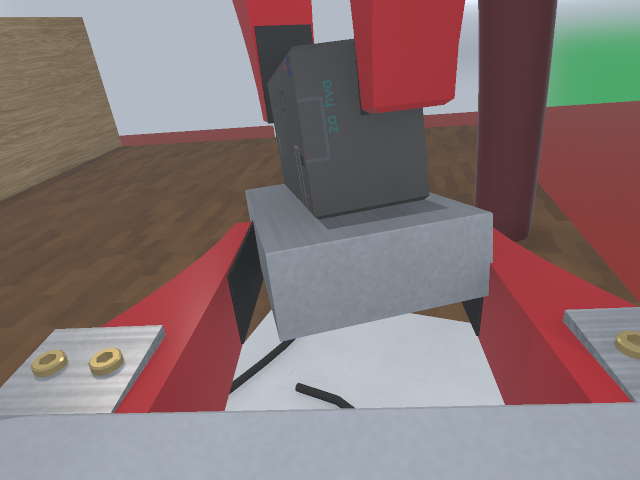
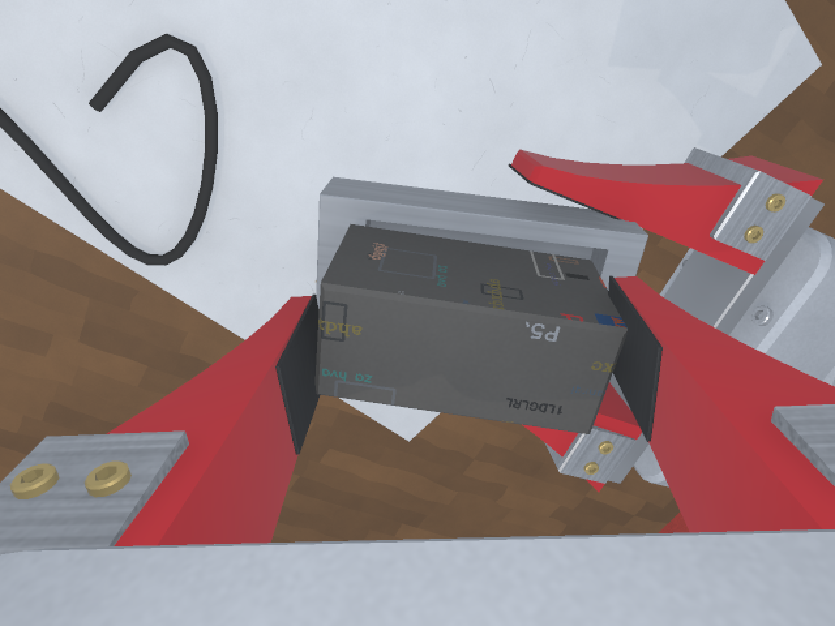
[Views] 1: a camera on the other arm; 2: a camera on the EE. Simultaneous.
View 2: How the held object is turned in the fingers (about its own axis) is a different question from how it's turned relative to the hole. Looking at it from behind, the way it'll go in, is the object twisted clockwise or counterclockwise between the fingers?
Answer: clockwise

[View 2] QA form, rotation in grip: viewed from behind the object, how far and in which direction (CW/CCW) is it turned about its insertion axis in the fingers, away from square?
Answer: 13° CW

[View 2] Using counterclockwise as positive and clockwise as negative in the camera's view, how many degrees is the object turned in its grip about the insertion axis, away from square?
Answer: -13°

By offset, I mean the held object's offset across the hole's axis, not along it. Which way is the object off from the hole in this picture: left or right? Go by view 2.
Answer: left

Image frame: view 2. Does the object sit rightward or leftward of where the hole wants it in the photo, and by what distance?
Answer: Leftward, 3.8 mm
